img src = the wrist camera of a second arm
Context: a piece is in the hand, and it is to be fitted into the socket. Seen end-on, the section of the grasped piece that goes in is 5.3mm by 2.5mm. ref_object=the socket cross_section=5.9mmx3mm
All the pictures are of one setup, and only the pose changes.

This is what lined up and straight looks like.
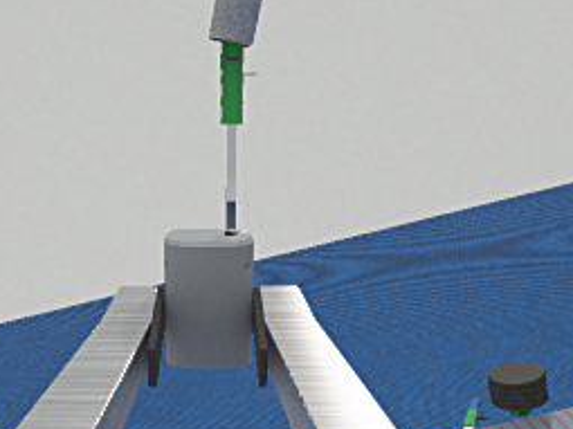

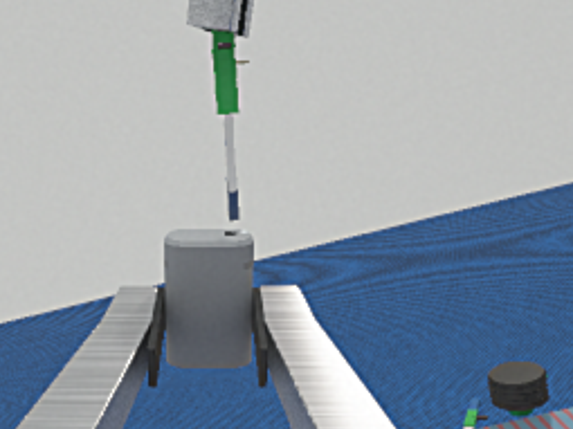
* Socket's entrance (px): (230, 233)

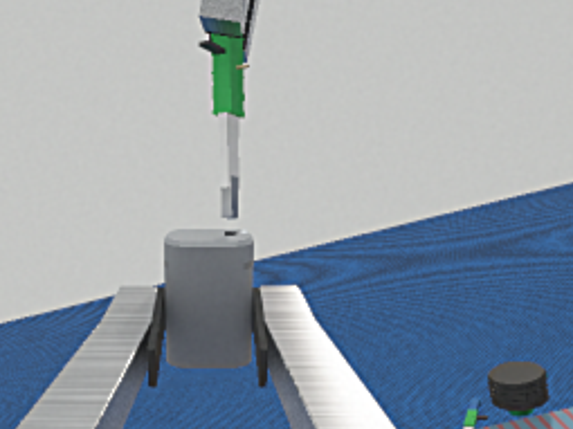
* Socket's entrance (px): (230, 233)

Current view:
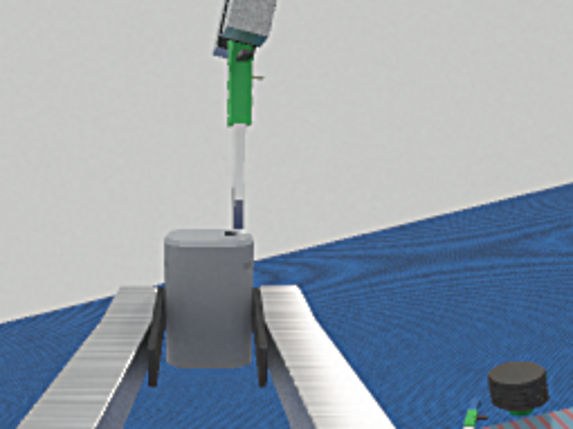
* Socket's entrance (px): (230, 233)

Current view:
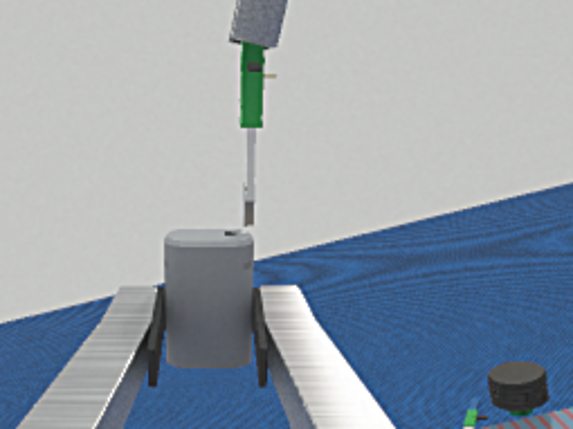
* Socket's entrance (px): (230, 233)
